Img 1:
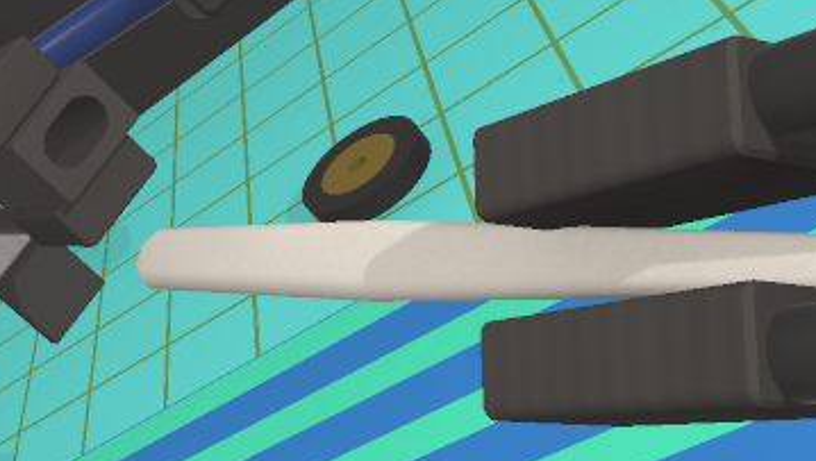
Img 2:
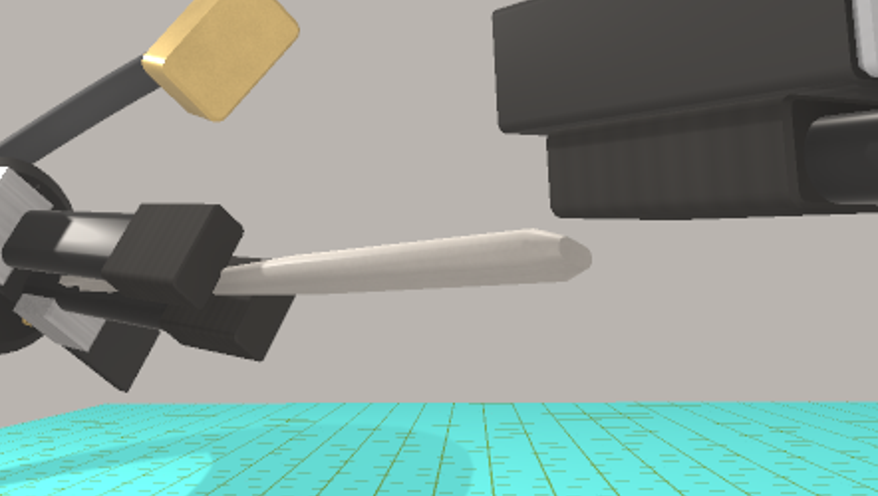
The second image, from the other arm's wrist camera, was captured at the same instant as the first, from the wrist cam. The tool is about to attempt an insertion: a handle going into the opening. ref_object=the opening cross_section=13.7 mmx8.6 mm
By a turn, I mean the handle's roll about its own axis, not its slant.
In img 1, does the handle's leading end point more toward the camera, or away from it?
away
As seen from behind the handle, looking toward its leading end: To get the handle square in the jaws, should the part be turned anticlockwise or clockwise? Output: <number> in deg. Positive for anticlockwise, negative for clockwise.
12
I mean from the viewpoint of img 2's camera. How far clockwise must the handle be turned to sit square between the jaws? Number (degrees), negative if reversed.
12
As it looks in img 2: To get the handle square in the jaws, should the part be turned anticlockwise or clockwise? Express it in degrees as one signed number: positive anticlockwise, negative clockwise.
-12
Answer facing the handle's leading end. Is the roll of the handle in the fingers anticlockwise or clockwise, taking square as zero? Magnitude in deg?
12 deg anticlockwise
